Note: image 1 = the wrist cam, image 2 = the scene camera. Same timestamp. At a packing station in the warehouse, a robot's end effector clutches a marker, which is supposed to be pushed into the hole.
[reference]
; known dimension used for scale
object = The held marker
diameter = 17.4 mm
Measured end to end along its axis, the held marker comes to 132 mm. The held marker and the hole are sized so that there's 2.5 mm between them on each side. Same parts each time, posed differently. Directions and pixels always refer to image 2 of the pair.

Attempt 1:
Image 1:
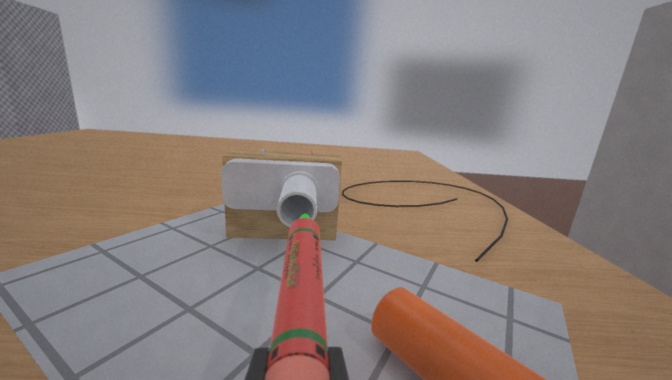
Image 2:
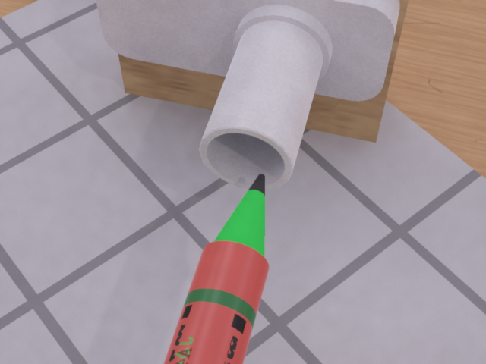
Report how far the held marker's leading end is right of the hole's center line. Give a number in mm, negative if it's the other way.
+5.6
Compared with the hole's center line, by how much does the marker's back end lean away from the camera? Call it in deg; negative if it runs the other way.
0.0

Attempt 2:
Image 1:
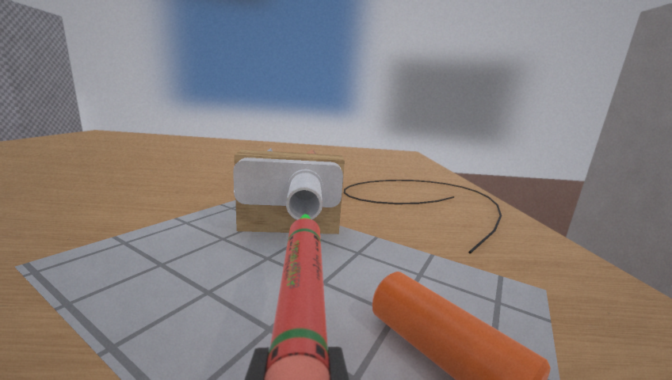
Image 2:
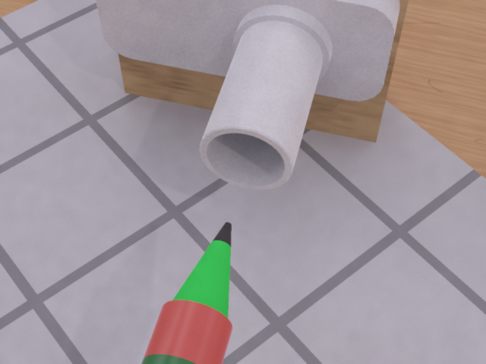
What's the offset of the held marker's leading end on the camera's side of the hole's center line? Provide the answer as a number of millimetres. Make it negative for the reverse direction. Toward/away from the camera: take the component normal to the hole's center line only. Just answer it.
+2.1
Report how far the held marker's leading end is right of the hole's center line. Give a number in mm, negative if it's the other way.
+1.0
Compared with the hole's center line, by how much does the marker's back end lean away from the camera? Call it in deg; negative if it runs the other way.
0.0

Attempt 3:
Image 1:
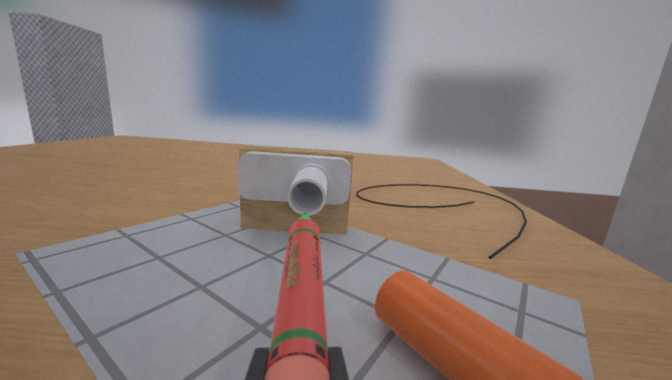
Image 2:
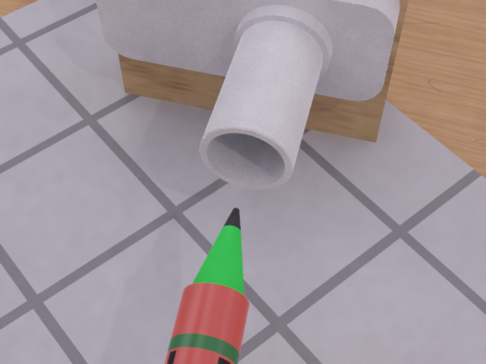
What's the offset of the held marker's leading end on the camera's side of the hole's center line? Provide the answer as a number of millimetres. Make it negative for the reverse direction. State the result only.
-7.8
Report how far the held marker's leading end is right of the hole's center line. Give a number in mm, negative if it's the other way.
+1.8
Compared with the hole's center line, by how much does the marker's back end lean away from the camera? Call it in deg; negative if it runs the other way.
+1.2

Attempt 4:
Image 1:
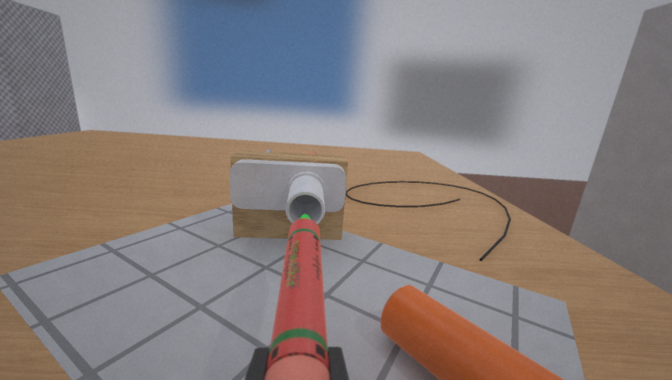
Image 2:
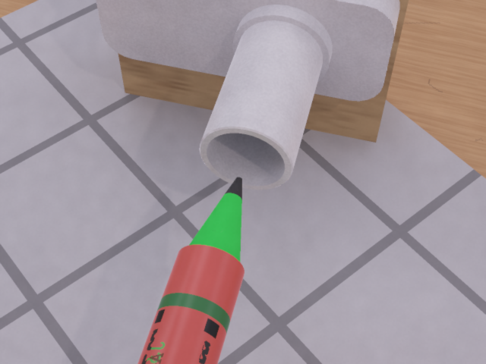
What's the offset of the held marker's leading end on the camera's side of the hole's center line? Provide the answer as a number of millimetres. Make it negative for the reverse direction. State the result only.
0.0
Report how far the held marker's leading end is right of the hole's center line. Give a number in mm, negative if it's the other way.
0.0
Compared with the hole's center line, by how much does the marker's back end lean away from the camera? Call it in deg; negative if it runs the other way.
0.0
